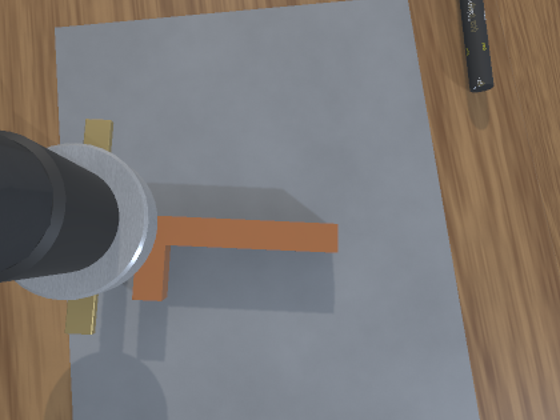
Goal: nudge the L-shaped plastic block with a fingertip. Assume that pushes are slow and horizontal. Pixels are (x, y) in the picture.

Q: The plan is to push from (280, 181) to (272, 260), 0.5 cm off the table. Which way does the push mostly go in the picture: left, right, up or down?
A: down

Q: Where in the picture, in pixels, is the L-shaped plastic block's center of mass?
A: (219, 242)

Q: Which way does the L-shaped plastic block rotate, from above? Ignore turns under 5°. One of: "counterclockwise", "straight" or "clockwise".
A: clockwise
